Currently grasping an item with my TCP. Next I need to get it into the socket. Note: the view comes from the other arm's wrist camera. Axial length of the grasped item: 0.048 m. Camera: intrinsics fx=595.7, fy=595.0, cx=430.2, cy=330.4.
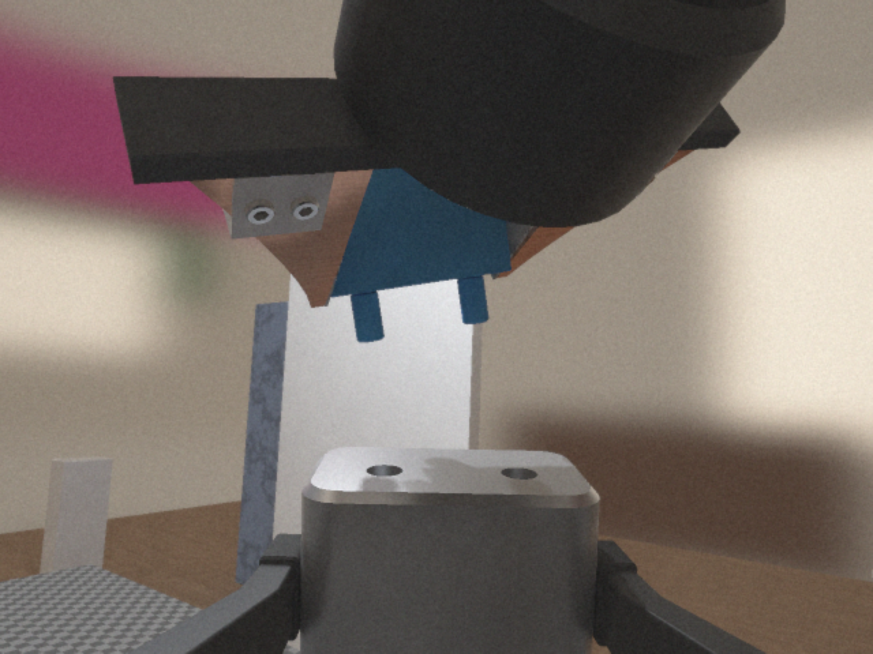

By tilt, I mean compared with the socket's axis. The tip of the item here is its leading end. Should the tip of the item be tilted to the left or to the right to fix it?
The tip should be tilted to the left.
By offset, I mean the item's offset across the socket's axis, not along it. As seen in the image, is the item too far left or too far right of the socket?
Too far left
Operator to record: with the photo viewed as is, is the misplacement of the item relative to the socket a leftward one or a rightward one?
Leftward
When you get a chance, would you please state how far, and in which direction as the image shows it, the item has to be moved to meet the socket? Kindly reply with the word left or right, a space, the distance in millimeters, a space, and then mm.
right 8 mm
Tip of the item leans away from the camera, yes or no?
Yes
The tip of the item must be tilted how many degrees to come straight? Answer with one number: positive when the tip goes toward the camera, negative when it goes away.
+2.1°
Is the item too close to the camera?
No.
